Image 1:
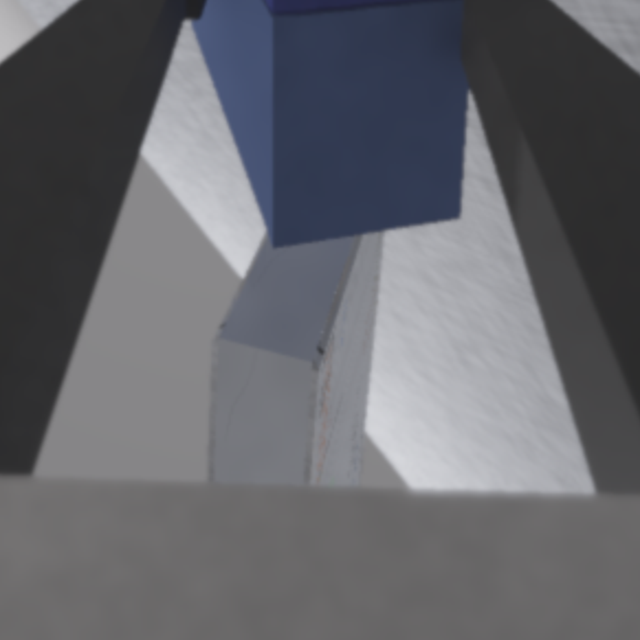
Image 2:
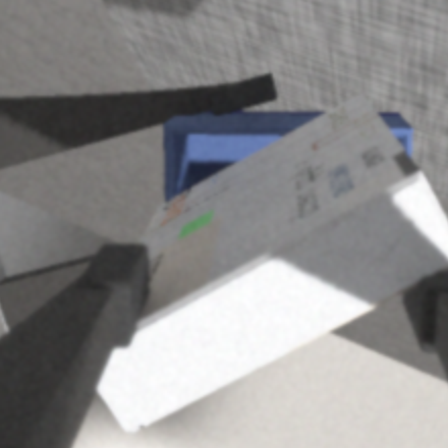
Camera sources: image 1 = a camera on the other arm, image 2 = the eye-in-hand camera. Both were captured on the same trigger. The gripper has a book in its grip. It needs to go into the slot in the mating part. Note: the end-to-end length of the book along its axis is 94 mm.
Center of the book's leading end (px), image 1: (317, 220)
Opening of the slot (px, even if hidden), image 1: (300, 105)
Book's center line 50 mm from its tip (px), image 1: (301, 455)
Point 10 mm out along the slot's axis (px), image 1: (299, 161)
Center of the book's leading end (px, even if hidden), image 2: (273, 175)
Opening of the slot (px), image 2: (286, 172)
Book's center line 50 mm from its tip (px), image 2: (271, 230)
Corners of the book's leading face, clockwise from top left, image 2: (162, 207), (361, 96), (386, 143), (189, 250)
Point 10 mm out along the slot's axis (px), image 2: (285, 178)
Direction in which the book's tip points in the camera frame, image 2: [0.02, -0.28, 0.96]
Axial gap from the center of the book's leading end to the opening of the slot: 19.5 mm
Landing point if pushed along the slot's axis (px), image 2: (276, 163)
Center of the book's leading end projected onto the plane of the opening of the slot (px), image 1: (319, 112)
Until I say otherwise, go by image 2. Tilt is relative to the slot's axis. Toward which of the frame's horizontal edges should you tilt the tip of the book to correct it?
Toward the bottom edge
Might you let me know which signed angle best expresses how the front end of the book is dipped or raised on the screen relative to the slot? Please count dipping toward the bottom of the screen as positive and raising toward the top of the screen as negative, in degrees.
-2.2°
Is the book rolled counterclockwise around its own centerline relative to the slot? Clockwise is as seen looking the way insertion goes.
Yes
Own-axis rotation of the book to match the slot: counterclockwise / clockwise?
Clockwise
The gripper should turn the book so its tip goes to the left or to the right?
So the tip goes to the right.
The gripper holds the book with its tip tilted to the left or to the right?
The tip is tilted to the left.
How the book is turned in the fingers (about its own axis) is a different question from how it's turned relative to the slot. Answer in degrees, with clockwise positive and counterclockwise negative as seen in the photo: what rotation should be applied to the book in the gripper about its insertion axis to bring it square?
+29.9°
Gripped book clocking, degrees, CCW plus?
+29.9°
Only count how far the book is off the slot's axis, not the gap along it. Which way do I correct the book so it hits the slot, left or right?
right
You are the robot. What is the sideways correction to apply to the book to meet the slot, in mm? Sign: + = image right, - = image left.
+2.7 mm
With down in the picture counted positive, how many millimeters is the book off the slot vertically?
-2.4 mm
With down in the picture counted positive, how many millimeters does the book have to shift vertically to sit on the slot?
2.4 mm
